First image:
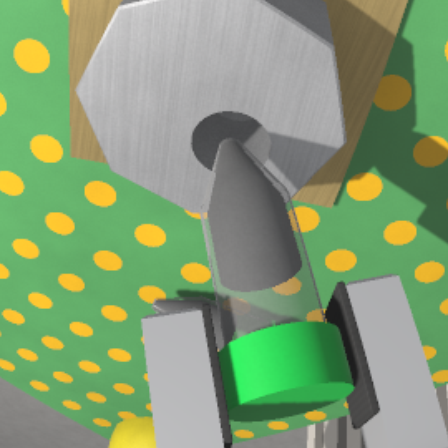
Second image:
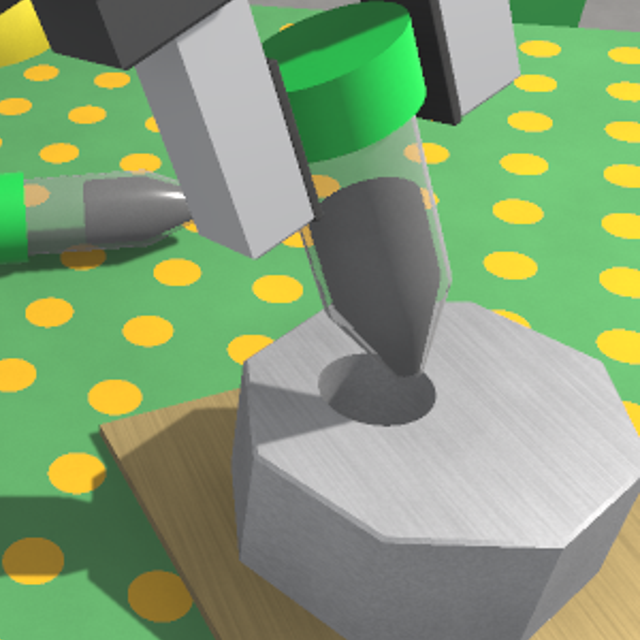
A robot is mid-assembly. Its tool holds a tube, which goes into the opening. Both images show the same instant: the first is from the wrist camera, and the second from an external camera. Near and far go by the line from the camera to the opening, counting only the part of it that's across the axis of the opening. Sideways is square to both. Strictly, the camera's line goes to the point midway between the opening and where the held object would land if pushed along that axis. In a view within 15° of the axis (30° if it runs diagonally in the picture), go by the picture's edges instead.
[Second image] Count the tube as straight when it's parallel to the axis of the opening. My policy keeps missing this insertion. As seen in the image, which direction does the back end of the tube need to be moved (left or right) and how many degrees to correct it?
Right, 21.2 degrees

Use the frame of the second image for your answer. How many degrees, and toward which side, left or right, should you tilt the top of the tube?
21.2 degrees, right

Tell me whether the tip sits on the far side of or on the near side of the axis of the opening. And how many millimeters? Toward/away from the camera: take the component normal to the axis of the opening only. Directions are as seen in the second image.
Near side, 5.4 mm
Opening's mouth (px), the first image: (230, 145)
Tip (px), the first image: (229, 145)
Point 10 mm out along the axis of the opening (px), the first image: (227, 164)
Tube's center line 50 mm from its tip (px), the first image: (268, 304)
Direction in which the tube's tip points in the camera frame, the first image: [-0.12, -0.84, 0.53]
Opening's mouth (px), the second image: (376, 388)
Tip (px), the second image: (408, 371)
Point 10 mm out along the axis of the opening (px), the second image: (384, 353)
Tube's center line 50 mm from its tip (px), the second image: (352, 169)
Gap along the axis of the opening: 10.6 mm
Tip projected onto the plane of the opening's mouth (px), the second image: (398, 408)
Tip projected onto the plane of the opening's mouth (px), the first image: (232, 124)

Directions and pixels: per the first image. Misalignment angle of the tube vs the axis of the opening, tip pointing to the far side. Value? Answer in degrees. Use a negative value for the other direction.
-11.9
